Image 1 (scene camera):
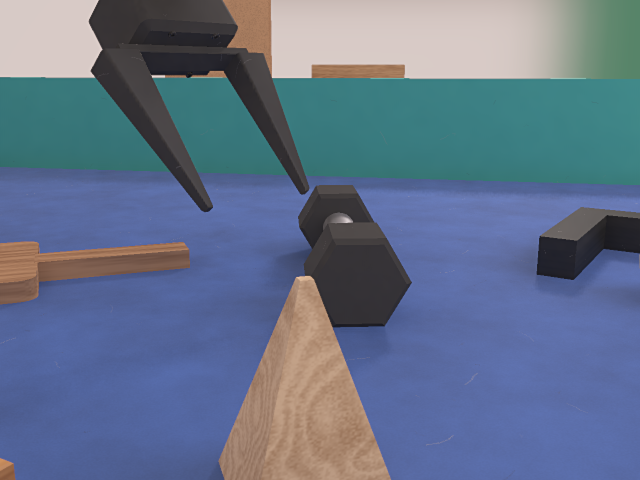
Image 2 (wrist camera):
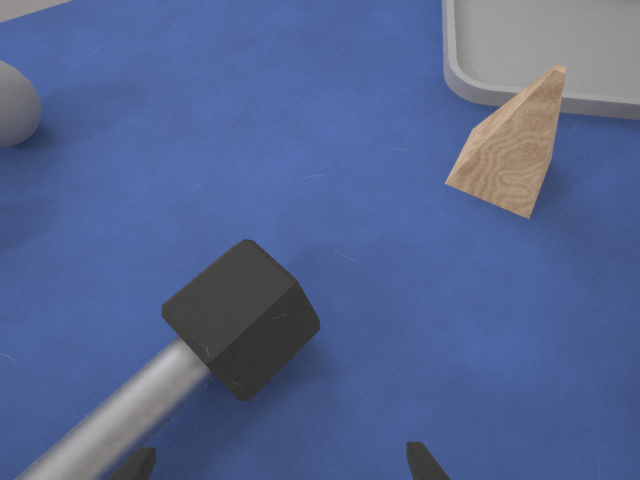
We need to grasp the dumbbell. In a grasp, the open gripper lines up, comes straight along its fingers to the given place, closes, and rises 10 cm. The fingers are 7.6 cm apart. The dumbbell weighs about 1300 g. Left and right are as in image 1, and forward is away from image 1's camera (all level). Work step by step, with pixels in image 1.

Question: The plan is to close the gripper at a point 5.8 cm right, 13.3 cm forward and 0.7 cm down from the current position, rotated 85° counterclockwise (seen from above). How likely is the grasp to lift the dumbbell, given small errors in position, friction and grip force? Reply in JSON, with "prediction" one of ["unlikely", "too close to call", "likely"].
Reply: Open fingertips: (315, 174) and (382, 185)
Their height above the table: 5.9 cm
Way in: clear.
Between the pads: nothing. They close 0.6 cm short of it.
Answer: {"prediction": "unlikely"}
